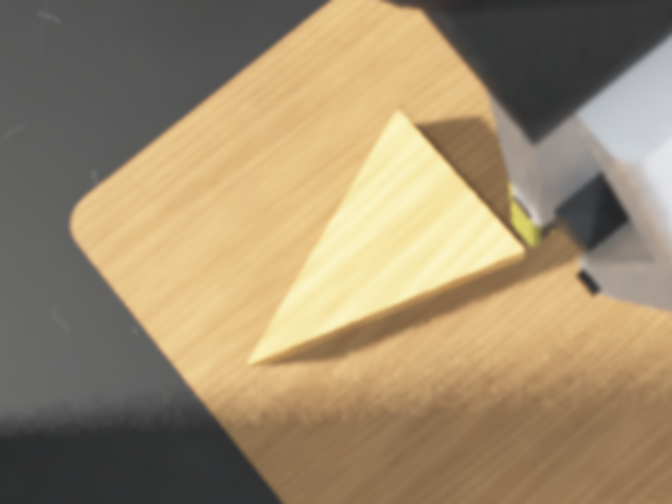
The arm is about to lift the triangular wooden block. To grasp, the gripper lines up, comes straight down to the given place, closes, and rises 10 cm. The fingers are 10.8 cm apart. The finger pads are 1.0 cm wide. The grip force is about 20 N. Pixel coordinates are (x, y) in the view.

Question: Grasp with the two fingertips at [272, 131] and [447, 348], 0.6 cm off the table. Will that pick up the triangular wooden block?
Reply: Yes.
